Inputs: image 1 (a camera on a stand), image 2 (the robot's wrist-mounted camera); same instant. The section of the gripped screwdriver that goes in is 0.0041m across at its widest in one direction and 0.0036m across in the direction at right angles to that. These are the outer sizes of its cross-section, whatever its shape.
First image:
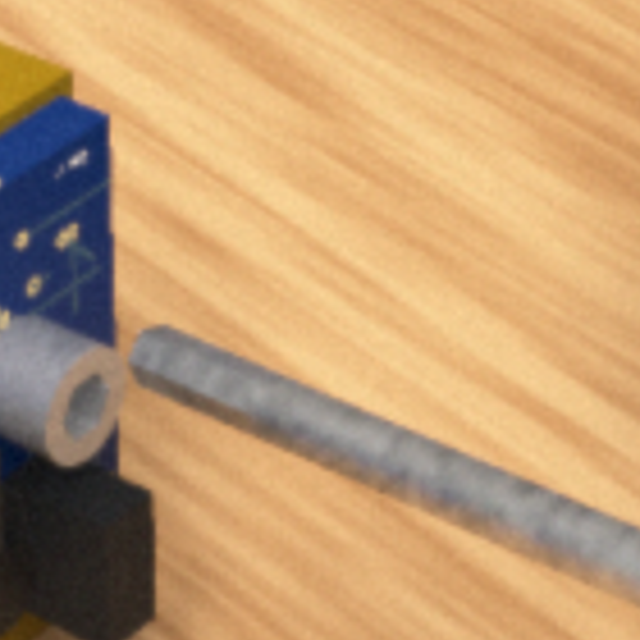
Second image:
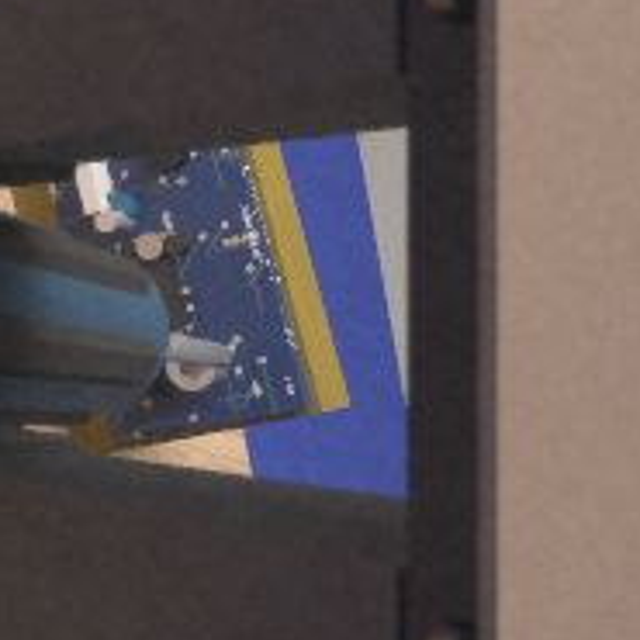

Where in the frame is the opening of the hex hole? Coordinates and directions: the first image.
x=86, y=406

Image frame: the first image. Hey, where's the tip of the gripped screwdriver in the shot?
x=147, y=352

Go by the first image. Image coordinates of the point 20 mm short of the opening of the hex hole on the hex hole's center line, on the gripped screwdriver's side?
x=344, y=526

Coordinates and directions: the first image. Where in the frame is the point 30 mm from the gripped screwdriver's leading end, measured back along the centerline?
x=540, y=524

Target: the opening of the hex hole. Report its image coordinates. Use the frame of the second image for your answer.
x=191, y=366

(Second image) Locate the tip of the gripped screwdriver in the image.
x=221, y=356

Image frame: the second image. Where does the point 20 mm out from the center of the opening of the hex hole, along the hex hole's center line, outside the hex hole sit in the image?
x=151, y=371

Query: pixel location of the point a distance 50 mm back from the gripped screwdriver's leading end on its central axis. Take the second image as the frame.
x=129, y=340

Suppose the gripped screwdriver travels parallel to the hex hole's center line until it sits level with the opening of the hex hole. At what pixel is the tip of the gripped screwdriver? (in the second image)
x=230, y=355

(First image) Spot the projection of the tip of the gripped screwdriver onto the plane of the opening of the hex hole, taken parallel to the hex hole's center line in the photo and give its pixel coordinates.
x=80, y=323

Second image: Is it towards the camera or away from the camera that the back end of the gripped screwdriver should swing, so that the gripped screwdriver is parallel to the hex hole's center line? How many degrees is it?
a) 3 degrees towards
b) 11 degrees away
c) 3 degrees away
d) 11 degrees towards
c

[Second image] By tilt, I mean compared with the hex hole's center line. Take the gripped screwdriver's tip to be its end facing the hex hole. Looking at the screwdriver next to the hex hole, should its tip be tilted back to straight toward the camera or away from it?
Its tip should be tilted back toward the camera.

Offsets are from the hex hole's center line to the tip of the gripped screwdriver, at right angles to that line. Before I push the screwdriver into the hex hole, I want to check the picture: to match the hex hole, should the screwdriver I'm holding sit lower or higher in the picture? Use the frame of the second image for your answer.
lower

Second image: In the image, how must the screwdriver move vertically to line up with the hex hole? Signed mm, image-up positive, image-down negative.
-1.0 mm

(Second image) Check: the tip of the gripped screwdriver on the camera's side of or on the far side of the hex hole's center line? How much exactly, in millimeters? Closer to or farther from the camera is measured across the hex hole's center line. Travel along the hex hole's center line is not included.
Camera's side, 6.4 mm

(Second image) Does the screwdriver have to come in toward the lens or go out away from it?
out

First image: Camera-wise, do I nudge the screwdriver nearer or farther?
farther

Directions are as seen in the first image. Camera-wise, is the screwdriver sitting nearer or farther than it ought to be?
nearer
